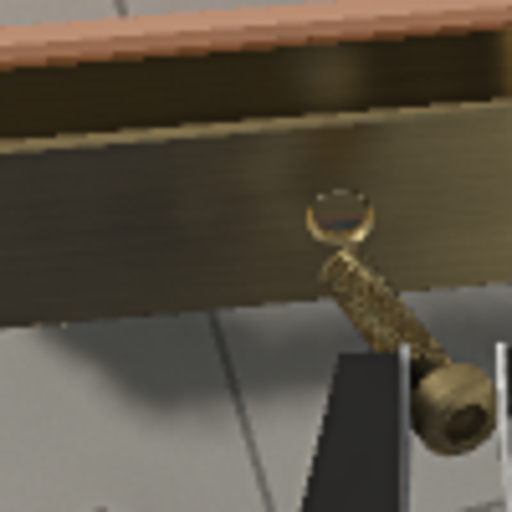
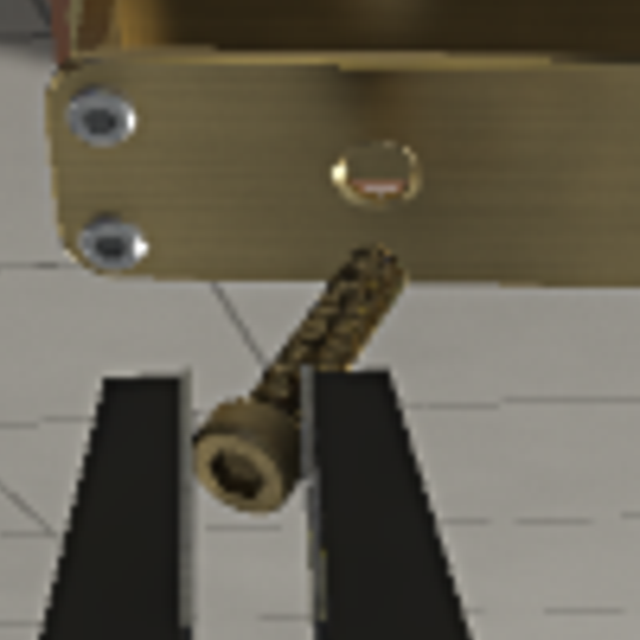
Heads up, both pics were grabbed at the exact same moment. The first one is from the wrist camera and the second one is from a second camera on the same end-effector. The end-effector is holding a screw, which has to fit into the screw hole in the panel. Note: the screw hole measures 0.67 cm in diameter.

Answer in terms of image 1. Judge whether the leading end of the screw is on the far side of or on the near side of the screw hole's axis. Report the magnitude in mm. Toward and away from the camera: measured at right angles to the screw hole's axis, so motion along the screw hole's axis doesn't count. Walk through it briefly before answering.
Image 1: tip at (344, 269), screw hole at (340, 217)
Image 2: tip at (377, 271), screw hole at (378, 175)
Let g be the gap along the axis, d the offset away from image 1's camera, and s the offset to the right in image 1
s ≈ -0.2 mm
In image 1 it looks 5.8 mm out along the axis: 0.58 g + 0.81 d = 5.8
In image 2 it looks 8.6 mm out along the axis: 0.57 g - 0.82 d + 0.04 s = 8.6
Solving: g = 12.5 mm, d = -1.8 mm
Answer: 1.8 mm to the near side
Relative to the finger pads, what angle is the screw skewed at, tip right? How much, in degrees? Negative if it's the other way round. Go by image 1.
-26
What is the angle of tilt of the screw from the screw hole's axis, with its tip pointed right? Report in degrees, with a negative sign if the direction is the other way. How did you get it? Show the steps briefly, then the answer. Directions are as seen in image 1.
Tip at (344, 269)
20 mm back along its center line: (425, 371)
If it were straight, that would be at (356, 386)
The difference has a component of 70.3 px right
At about 9.72 px/mm, that's 70.3 / 9.72 = 7.2 mm
Its back end leans asin(7.2 / 20) = 21° that way, so its tip points left
Answer: -21
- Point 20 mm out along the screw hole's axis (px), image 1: (351, 324)
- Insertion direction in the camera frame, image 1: [-0.13, -0.64, 0.76]
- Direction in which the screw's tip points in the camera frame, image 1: [-0.48, -0.56, 0.67]
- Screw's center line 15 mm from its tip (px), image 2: (308, 370)
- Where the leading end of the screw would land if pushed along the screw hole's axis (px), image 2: (380, 191)
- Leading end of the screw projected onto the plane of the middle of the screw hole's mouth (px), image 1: (337, 205)
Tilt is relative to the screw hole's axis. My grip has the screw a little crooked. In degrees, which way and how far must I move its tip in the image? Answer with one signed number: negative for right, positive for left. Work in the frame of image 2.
21°
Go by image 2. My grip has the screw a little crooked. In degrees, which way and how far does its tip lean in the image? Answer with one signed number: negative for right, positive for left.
-21°
